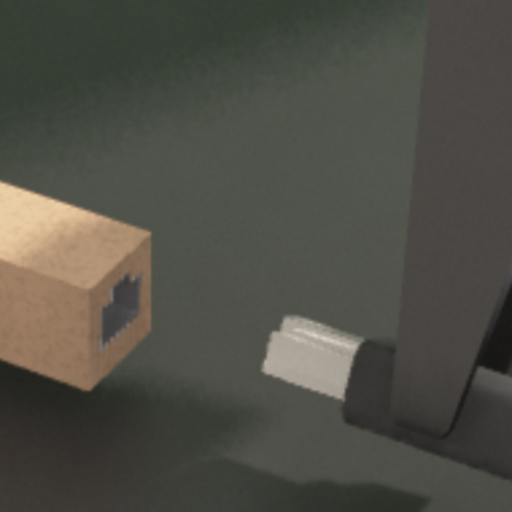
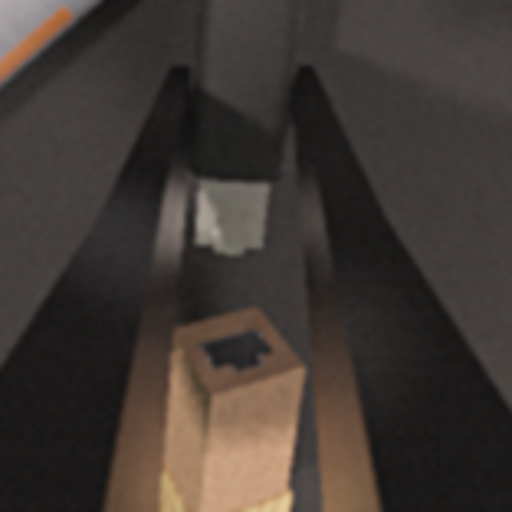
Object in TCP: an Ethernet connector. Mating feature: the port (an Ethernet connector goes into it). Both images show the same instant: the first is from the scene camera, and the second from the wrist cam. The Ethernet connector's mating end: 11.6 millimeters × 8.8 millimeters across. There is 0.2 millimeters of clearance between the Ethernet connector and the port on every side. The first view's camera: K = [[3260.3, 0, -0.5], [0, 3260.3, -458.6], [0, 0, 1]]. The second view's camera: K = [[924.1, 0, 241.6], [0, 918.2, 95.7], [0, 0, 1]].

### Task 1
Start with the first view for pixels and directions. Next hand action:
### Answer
Turn the Ethernet connector 28 degrees counterclockwise, as seen from its tail end. Move the Ethernet connector 2.6 mm down in the image and 3.2 mm toward the camera. Then push it straight in.

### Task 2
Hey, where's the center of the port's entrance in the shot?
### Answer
x=120, y=311

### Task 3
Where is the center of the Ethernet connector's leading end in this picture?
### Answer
x=280, y=349

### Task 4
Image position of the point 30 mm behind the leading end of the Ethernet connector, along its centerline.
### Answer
x=452, y=408

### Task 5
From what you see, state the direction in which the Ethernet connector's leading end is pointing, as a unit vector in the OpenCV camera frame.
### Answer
[-0.85, -0.18, 0.50]

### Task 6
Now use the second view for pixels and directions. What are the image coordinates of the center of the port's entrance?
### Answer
x=235, y=348

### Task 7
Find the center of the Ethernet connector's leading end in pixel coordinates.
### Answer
x=229, y=236

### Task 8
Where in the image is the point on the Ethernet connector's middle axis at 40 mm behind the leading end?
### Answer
x=248, y=29

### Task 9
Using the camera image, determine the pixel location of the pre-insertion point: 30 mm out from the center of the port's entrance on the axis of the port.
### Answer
x=250, y=218

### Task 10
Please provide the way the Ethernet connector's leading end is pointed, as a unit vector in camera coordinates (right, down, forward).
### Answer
[-0.08, 0.90, 0.44]

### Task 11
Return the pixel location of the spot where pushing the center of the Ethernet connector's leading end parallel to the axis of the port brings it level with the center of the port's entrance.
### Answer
x=217, y=354

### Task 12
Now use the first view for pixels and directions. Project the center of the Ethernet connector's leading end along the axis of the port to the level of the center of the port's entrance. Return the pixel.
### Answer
x=133, y=298
